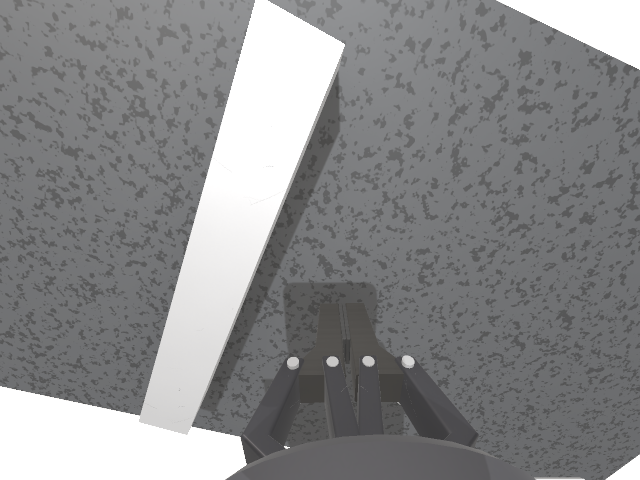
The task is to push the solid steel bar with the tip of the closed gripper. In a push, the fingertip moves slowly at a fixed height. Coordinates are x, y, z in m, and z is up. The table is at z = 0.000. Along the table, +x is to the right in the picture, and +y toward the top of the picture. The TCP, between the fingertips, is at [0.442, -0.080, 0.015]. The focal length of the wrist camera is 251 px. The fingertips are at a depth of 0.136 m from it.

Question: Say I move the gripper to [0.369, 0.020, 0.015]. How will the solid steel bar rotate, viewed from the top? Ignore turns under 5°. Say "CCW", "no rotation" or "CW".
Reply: CCW

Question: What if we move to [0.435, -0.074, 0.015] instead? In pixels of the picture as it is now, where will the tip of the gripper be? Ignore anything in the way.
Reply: [329, 305]

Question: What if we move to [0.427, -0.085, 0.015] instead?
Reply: [315, 322]

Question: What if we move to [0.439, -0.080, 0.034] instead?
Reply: [340, 341]

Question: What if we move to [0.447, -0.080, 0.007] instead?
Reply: [349, 306]
